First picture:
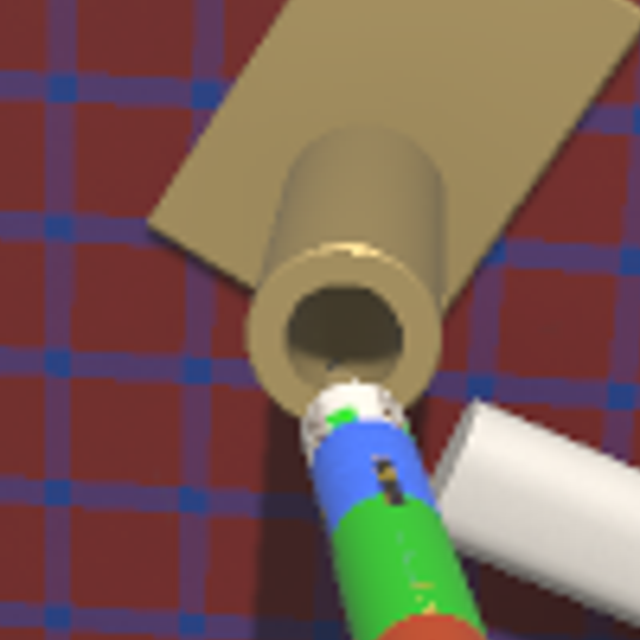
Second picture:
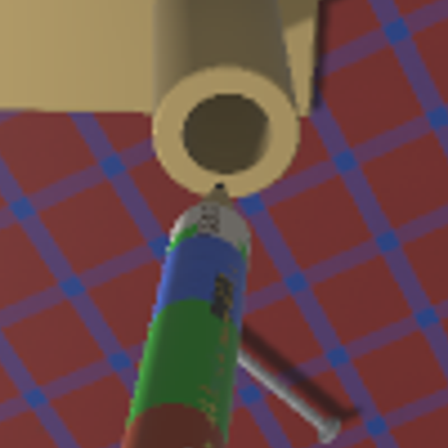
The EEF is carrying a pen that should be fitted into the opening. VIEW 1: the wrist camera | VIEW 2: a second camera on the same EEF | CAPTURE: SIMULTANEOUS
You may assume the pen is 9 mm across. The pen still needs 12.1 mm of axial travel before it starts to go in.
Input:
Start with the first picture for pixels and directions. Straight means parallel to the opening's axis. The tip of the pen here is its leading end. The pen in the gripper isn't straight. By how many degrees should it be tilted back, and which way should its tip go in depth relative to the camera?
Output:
2°, tip toward the camera
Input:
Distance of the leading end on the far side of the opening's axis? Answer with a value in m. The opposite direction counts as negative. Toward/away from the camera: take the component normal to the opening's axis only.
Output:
-0.0016
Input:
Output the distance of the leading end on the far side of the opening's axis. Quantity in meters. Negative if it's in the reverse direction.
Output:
-0.0016
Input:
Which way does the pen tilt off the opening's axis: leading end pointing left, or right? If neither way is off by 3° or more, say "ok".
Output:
Left
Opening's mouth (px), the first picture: (343, 340)
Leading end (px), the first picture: (333, 366)
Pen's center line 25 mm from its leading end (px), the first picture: (363, 462)
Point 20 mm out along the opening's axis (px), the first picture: (332, 413)
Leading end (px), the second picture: (220, 185)
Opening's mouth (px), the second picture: (227, 134)
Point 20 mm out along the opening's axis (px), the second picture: (233, 208)
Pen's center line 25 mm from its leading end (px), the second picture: (206, 266)
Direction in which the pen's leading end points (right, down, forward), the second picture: [0.16, -0.35, 0.92]
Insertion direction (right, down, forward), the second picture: [0.06, -0.46, 0.89]
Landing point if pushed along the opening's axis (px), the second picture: (217, 142)
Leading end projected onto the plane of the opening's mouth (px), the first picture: (340, 323)
